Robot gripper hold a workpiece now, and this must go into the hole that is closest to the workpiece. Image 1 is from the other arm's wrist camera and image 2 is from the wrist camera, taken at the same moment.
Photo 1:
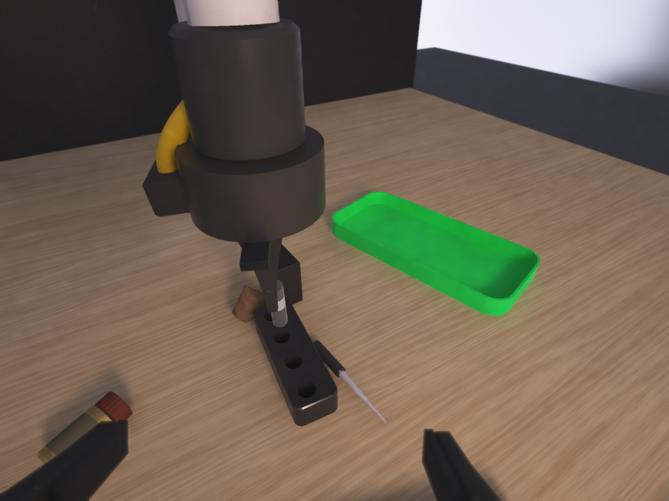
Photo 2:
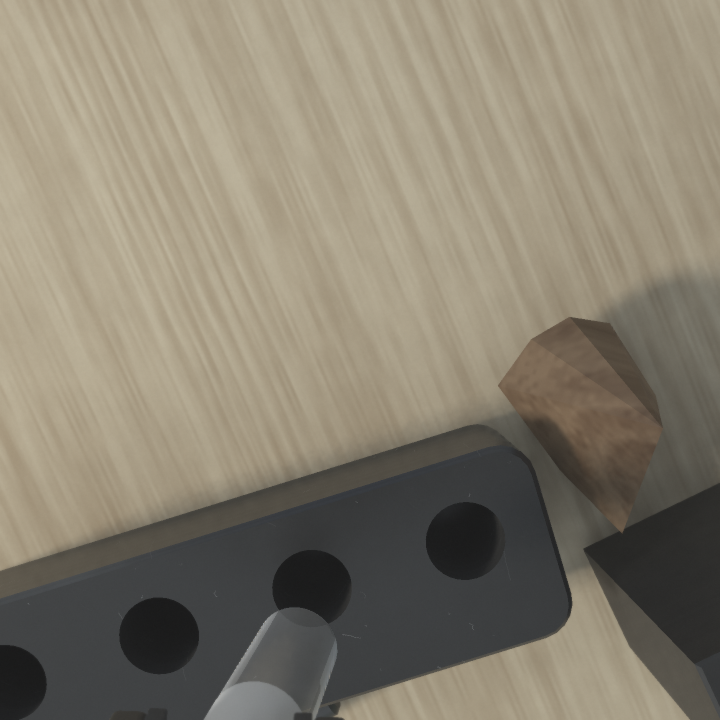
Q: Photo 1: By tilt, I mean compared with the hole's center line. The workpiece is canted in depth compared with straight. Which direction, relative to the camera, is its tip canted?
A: Away from the camera
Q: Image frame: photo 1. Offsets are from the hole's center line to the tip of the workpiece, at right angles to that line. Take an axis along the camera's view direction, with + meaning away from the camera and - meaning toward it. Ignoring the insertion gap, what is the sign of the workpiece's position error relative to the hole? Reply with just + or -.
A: -
